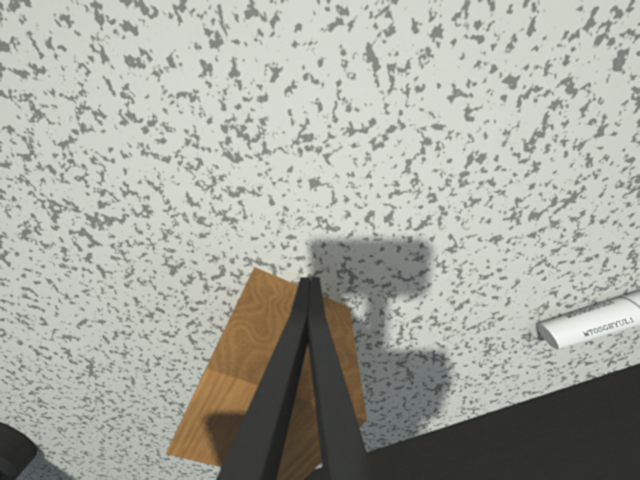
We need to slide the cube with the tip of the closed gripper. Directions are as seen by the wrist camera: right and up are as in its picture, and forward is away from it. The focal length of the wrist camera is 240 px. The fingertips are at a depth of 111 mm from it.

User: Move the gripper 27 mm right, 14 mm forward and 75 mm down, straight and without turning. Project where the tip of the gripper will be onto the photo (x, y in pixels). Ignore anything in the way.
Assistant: (363, 427)

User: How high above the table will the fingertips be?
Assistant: 48 mm

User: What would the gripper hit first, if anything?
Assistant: The cube

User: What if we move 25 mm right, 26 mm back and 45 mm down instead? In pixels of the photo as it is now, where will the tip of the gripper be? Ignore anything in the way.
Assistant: (377, 434)

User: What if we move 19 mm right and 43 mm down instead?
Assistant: (351, 383)

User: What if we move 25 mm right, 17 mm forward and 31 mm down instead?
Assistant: (358, 343)

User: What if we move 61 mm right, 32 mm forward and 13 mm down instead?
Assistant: (414, 301)
